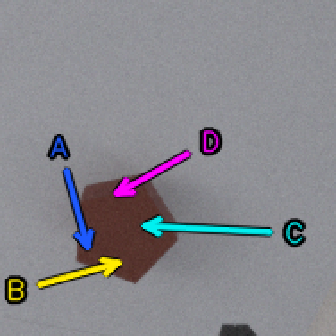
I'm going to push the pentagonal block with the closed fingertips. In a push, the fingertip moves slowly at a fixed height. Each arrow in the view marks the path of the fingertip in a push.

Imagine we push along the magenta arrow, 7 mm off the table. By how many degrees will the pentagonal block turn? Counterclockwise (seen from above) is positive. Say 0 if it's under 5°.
34

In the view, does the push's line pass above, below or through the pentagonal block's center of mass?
Above it

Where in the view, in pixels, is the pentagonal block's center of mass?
(124, 226)

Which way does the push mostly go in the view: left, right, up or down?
left
